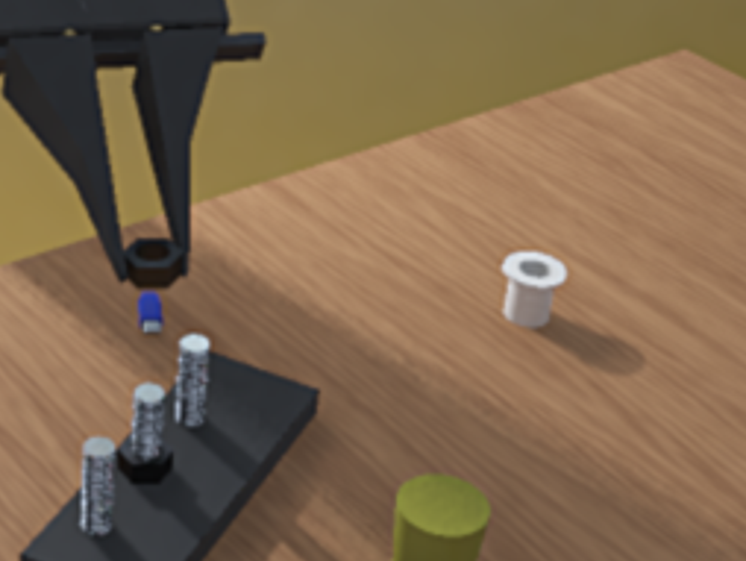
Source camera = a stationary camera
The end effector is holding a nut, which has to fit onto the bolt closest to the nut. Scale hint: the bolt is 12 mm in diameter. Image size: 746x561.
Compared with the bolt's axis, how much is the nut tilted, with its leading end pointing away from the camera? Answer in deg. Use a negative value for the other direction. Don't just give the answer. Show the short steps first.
Leading end at (152, 275)
10 mm back along its center line: (152, 252)
If it were straight, that would be at (153, 252)
The difference has a component of 0.3 px toward the camera
At about 1.48 px/mm, that's 0.3 / 1.48 = 0.2 mm
Its rear end leans asin(0.2 / 10) = 1° that way, so its leading end points away from the camera
Final answer: 1

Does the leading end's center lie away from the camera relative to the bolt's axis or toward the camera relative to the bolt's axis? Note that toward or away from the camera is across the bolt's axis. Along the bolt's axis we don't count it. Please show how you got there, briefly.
Leading end at (152, 275), bolt at (149, 392)
Gap along the axis ≈ 59.8 mm
Pushed straight on, it lands at (144, 405)
Its miss has a component of 13.3 px toward the camera
Scale that way ≈ 1.58 px/mm
Offset = 13.3 / 1.58 = 8.4 mm
Final answer: Toward

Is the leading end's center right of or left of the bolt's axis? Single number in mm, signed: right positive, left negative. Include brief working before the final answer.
Leading end at (152, 275), bolt at (149, 392)
Gap along the axis ≈ 59.8 mm
Pushed straight on, it lands at (144, 405)
Its miss has a component of 3.6 px left
Scale that way ≈ 2.59 px/mm
Offset = 3.6 / 2.59 = 1.4 mm
Final answer: -1.4
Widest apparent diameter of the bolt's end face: 30 px
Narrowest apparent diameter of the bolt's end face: 18 px
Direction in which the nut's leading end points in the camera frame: [-0.02, 0.85, 0.52]
